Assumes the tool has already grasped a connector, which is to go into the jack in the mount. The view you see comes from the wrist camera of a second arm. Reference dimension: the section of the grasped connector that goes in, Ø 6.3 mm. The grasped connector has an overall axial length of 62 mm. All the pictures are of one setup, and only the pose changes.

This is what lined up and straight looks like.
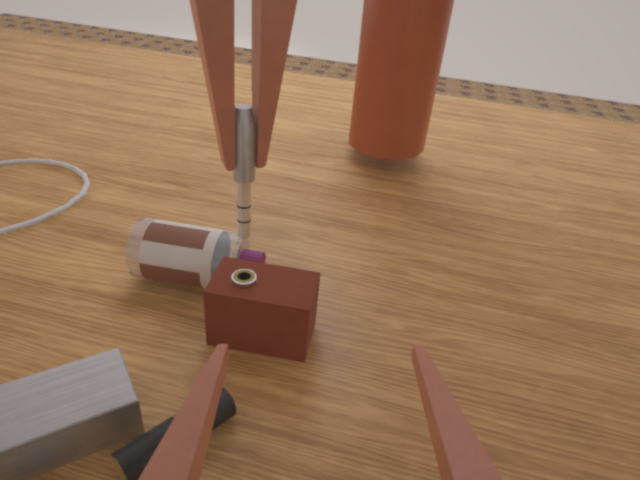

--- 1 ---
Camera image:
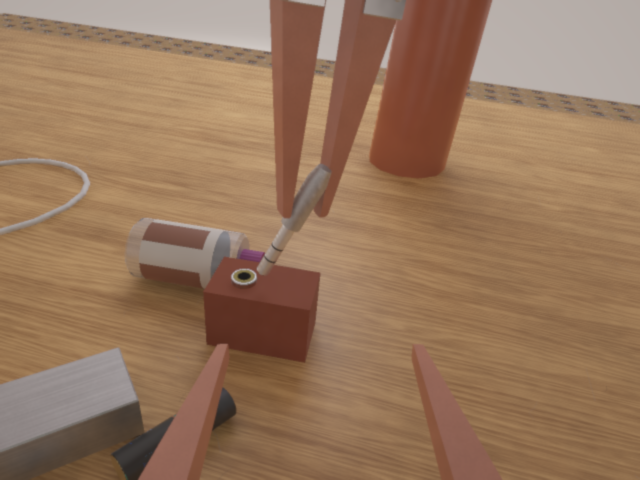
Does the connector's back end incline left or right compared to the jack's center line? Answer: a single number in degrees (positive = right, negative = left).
25
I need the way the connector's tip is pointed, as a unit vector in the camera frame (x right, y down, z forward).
[-0.49, 0.75, 0.45]

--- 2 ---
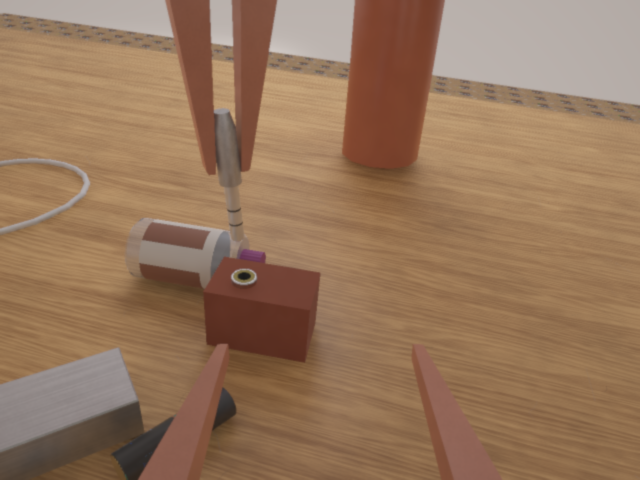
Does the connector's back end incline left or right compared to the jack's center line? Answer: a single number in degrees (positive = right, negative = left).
-5
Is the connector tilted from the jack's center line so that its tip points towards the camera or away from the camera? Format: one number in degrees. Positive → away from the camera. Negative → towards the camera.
1
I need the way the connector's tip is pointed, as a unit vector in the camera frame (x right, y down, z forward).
[0.01, 0.82, 0.58]

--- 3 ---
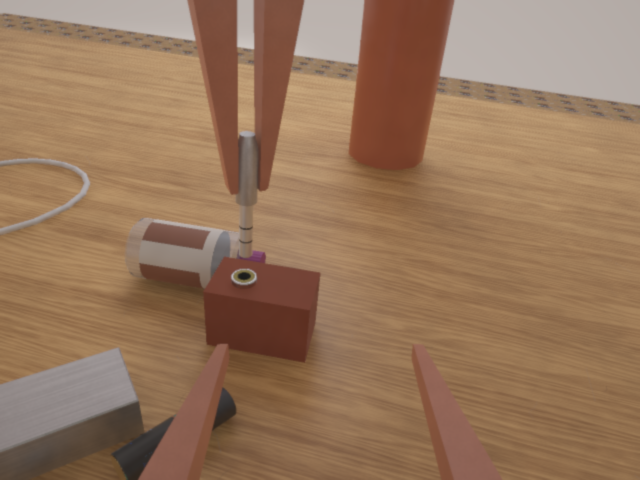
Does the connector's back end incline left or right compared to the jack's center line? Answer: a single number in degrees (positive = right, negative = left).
1
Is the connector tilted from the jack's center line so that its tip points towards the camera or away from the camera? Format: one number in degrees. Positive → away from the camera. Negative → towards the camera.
0
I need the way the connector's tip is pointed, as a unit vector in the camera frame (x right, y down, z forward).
[-0.09, 0.84, 0.54]

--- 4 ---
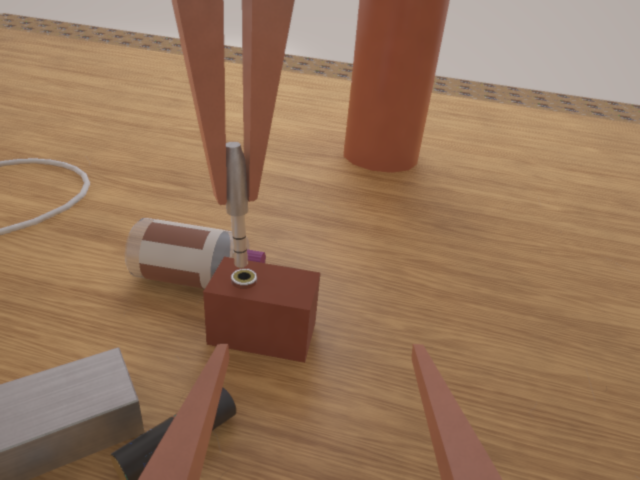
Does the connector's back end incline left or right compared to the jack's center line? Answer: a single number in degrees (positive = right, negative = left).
-3
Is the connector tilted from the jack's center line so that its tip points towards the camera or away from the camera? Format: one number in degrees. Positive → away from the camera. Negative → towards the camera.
-1
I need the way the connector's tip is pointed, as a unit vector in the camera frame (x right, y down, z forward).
[-0.03, 0.84, 0.54]

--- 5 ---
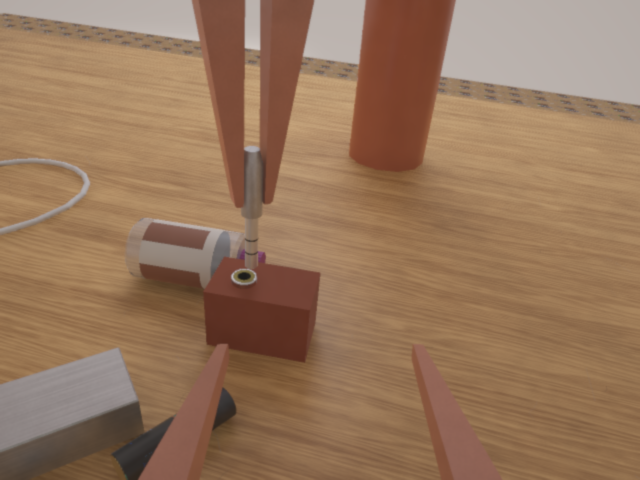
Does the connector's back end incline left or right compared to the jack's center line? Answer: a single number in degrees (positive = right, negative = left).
0
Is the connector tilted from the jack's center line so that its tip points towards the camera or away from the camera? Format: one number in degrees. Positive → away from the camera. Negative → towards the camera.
0
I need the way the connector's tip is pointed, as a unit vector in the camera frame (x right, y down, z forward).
[-0.08, 0.84, 0.54]

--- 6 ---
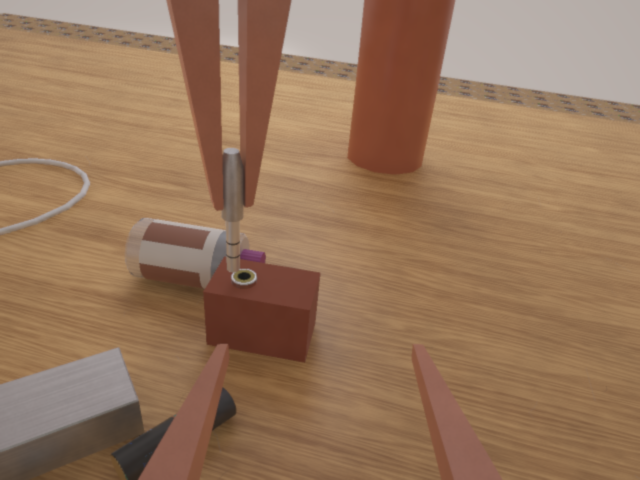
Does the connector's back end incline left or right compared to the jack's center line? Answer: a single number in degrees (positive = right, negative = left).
0
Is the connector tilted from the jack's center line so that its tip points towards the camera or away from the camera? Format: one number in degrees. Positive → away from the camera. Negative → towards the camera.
0
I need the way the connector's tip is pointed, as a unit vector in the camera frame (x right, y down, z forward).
[-0.08, 0.84, 0.54]

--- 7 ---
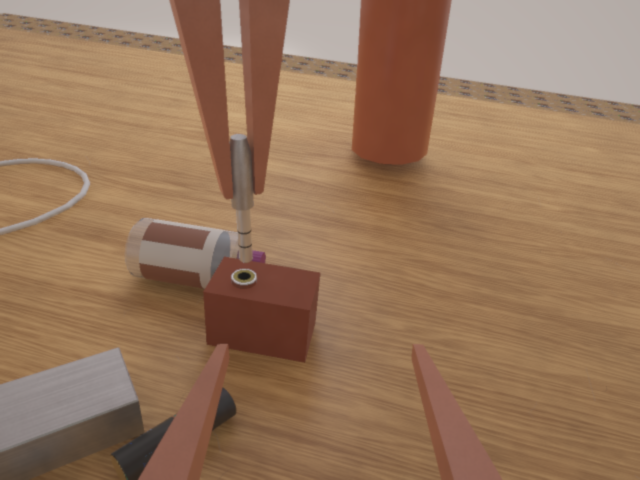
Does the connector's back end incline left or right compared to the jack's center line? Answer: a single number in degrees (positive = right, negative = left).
-3
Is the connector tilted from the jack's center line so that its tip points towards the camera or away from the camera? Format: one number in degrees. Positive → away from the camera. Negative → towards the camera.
0
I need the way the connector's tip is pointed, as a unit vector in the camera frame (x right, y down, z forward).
[-0.03, 0.83, 0.55]
